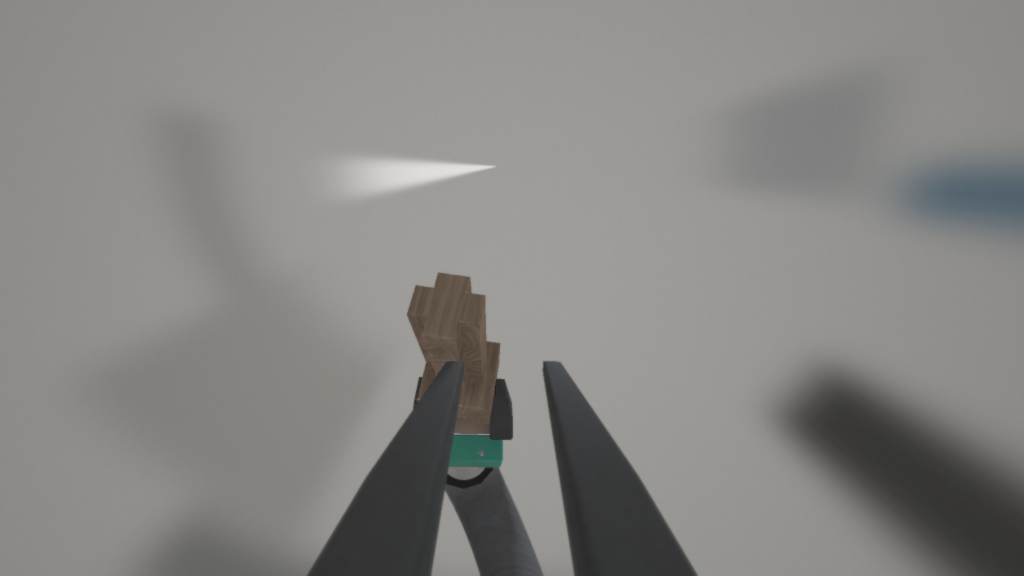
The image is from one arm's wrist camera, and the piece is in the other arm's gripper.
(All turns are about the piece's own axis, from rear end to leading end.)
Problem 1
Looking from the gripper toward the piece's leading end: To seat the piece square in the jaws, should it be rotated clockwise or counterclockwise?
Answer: Clockwise
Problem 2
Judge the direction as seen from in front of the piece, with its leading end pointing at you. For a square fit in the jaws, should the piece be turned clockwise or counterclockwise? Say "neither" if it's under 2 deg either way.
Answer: Counterclockwise
